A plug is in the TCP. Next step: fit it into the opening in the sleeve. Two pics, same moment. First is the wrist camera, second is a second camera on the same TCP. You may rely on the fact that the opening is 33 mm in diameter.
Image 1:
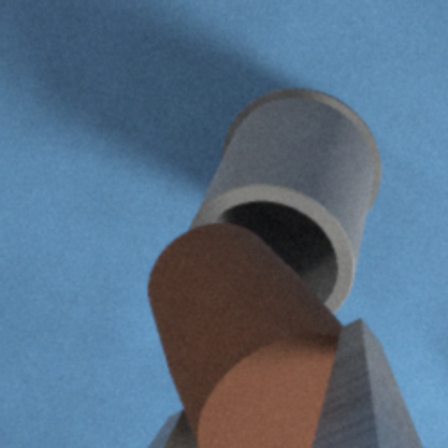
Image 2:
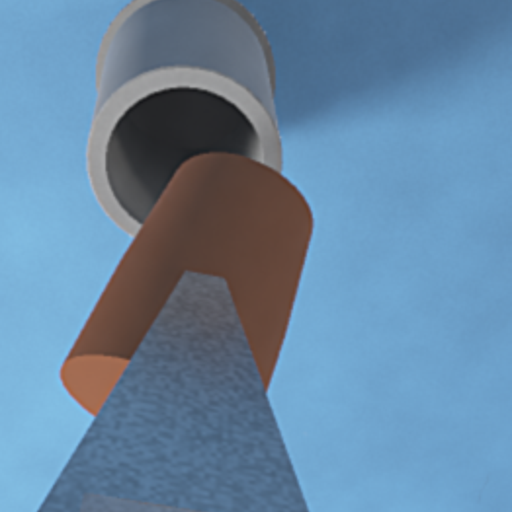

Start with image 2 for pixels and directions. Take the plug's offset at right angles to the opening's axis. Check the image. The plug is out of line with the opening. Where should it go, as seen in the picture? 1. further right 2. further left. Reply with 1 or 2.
2
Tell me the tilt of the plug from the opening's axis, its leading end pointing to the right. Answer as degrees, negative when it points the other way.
+22
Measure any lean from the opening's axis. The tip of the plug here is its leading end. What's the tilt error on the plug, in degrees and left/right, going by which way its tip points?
22° right
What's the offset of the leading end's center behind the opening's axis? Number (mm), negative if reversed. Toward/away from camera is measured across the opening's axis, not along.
-1
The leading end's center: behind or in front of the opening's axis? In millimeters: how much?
In front, 1 mm
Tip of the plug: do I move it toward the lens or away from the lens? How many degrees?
Away from the lens, 23°
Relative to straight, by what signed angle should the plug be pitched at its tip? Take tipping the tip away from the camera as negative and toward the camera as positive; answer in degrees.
-23°
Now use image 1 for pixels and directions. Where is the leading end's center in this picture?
(211, 283)
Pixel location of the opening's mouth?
(269, 264)
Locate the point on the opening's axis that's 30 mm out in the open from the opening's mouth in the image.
(242, 343)
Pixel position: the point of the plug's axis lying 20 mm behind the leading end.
(243, 335)
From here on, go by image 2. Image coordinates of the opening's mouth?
(184, 167)
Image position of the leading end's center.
(242, 208)
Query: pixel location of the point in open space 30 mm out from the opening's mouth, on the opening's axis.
(184, 241)
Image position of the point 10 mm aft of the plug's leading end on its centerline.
(224, 249)
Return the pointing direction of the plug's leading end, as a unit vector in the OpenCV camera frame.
[0.34, -0.87, 0.36]
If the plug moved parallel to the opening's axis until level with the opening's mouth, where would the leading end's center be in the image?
(238, 162)
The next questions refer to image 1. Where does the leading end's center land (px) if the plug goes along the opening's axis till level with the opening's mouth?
(231, 235)
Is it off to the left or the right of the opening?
left
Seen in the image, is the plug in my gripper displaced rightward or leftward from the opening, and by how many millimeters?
Leftward, 10 mm
